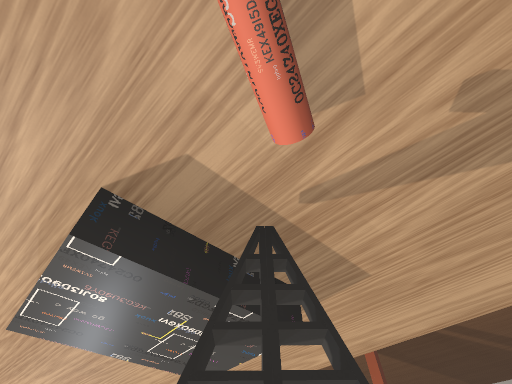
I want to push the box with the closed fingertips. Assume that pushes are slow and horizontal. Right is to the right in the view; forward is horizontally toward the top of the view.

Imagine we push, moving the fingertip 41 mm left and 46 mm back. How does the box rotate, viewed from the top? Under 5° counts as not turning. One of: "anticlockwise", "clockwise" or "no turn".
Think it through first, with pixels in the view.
The push goes from (264, 231) to (190, 288).
In the view, it goes mostly left.
The center of mass is at (164, 307).
The push's line passes through the center of mass.
Pushing left, through the center of mass, slides it with almost no turn.
Answer: no turn
